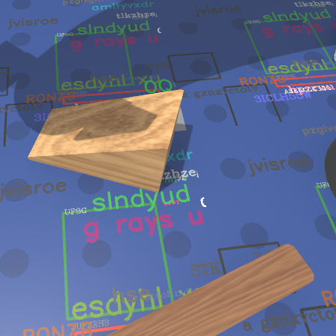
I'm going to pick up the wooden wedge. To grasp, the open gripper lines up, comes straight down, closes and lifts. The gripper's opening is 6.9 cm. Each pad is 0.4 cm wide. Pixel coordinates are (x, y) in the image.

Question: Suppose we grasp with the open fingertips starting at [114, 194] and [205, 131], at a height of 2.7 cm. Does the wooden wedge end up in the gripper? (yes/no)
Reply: no
